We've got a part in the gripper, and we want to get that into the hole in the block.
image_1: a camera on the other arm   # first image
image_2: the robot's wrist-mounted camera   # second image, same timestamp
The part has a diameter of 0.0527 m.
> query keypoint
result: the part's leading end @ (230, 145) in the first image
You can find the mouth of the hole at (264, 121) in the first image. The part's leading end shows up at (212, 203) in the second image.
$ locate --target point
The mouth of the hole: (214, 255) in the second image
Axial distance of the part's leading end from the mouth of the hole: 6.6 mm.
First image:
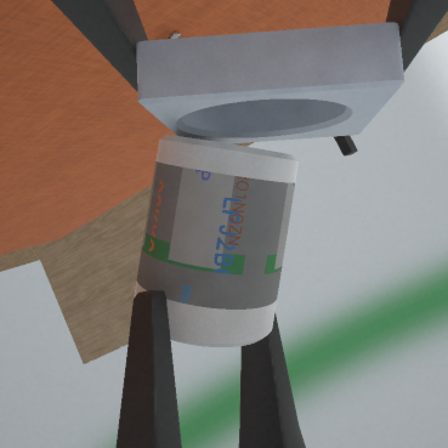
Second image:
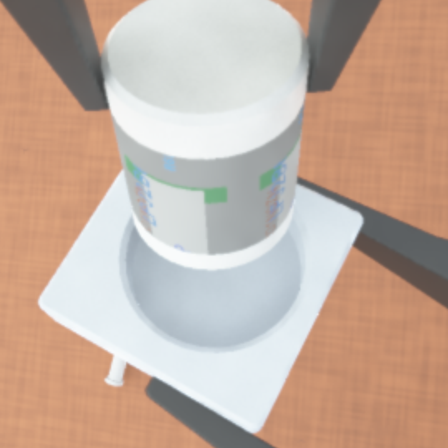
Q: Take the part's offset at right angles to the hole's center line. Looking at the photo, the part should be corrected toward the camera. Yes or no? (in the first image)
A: Yes

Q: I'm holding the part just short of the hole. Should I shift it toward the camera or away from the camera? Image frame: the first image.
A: I should shift it toward the camera.

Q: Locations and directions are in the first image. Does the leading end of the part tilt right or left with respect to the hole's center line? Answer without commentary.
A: right

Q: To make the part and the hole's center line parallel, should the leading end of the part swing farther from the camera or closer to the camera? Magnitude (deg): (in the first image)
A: 8 degrees farther

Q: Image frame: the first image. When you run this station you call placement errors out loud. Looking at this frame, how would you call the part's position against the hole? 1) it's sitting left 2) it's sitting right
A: 1

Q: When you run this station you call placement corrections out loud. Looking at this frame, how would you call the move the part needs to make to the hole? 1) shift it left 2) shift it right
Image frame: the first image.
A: 2
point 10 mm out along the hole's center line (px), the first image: (266, 148)
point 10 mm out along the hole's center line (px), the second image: (213, 245)
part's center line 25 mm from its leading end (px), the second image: (209, 154)
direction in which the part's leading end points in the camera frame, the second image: [0.06, 0.61, 0.79]
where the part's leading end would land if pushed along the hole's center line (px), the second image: (213, 211)
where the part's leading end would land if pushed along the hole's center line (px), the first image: (229, 128)
